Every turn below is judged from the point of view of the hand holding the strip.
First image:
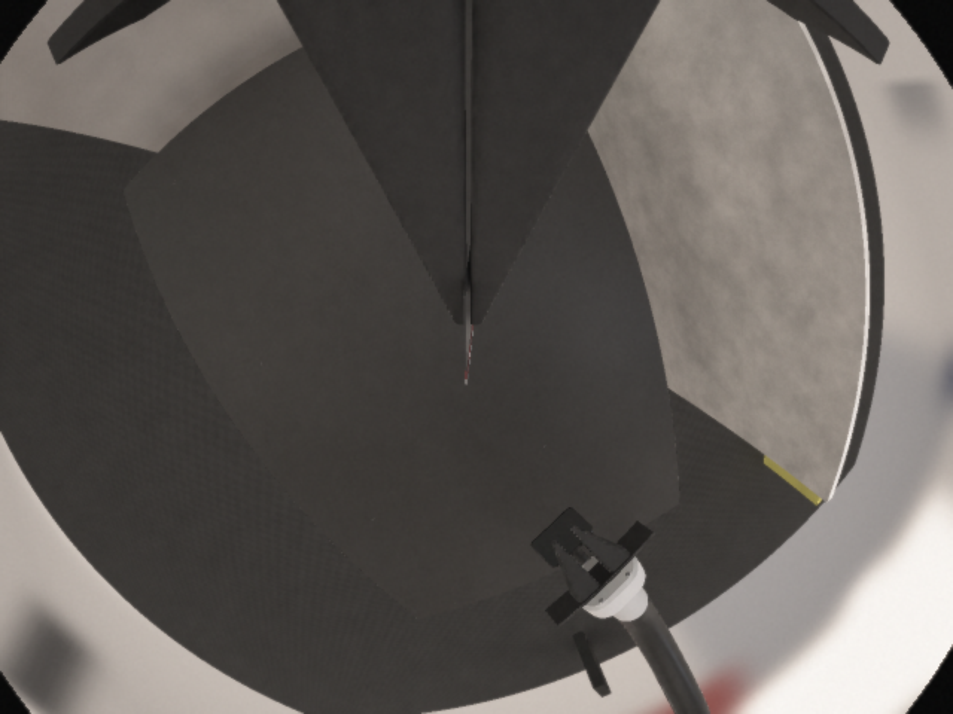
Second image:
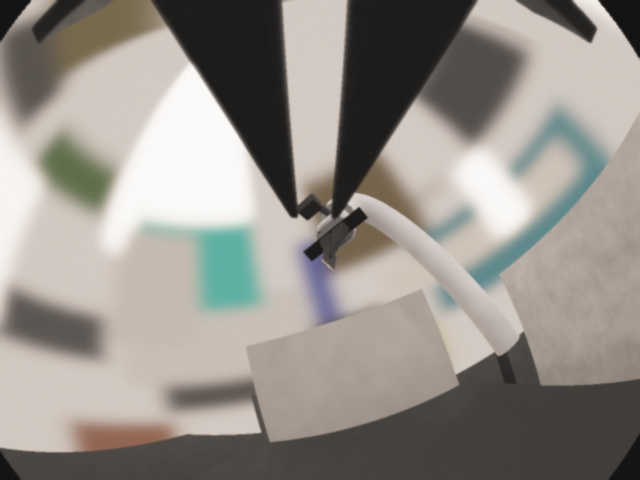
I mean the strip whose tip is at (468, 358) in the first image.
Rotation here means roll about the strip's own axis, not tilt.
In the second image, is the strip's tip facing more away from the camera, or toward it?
Toward
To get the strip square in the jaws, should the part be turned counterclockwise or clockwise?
Counterclockwise
